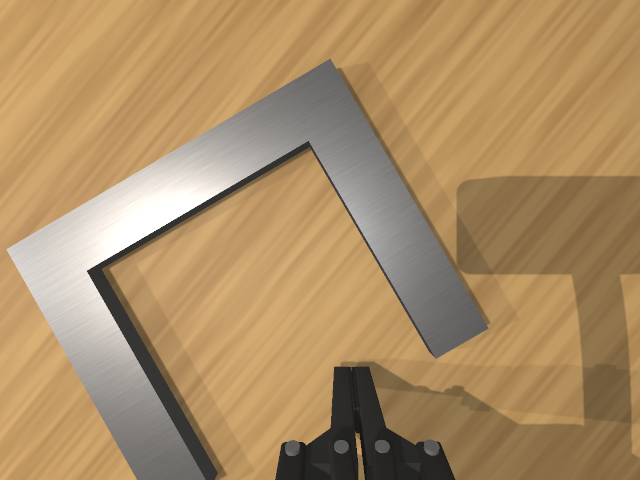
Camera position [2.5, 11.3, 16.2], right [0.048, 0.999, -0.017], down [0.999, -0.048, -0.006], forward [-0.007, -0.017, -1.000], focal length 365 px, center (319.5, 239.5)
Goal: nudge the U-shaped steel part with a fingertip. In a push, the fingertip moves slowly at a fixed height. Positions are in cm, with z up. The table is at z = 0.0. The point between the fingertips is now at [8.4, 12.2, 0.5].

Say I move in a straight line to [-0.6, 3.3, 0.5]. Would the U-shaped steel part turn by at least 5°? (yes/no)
no

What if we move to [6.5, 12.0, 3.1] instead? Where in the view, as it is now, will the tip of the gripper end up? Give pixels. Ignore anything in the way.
[348, 352]
